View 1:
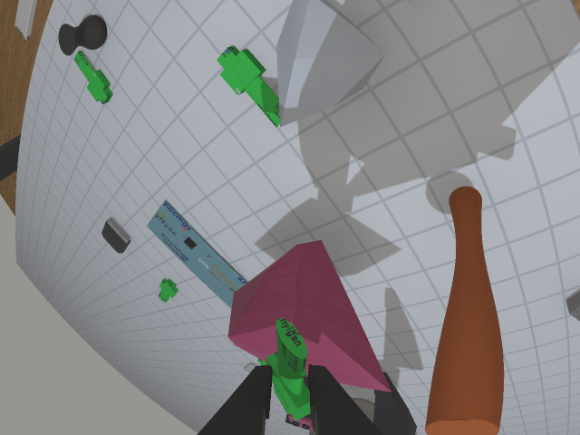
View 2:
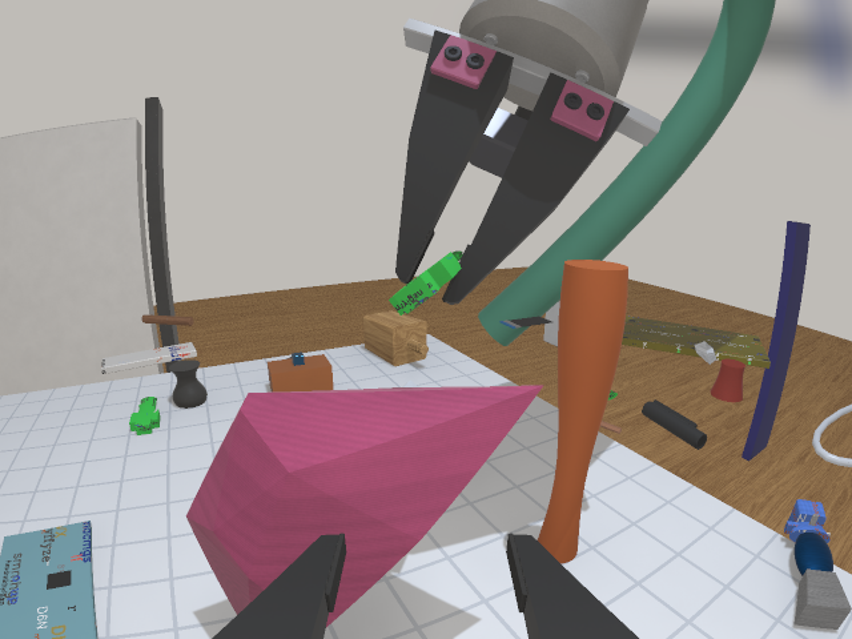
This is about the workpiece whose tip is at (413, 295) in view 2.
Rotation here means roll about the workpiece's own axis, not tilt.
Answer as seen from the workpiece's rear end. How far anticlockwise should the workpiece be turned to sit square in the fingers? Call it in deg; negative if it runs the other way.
-29

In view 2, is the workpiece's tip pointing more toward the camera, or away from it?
Toward
